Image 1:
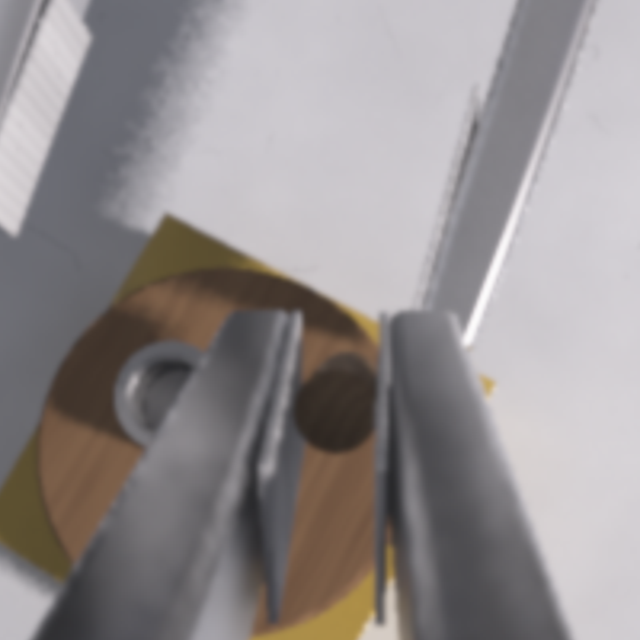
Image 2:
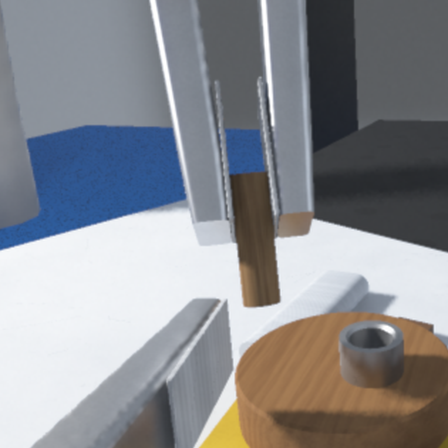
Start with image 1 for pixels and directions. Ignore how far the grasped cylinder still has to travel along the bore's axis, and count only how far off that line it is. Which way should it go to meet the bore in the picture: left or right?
Left

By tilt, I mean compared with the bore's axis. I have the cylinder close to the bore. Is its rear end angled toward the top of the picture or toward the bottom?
Bottom

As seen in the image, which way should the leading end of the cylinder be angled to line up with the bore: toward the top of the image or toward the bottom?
bottom

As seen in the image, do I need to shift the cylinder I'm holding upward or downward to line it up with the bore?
upward

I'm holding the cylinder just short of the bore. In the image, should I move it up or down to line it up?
up
